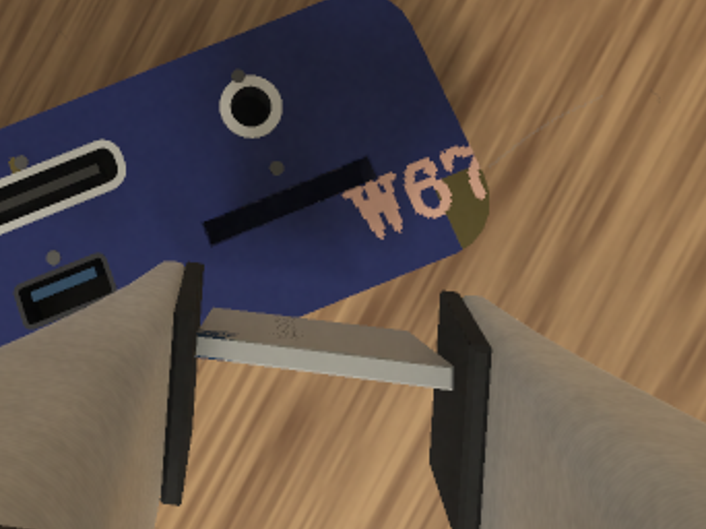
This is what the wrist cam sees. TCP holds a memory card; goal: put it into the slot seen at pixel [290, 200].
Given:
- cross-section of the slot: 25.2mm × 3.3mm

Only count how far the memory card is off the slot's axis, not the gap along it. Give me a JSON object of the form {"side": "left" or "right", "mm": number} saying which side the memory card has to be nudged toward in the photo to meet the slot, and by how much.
{"side": "left", "mm": 1}
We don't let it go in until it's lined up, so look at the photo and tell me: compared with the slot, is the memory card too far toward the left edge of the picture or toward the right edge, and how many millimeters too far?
Toward the right edge, 1 mm
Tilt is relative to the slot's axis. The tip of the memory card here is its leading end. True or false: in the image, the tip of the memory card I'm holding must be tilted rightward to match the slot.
False
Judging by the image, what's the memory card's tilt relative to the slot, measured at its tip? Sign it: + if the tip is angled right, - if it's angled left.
3°
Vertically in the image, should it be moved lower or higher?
Higher
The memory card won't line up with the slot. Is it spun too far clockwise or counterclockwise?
It's spun 27° too far clockwise.
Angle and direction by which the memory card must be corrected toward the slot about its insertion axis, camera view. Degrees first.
27° counterclockwise
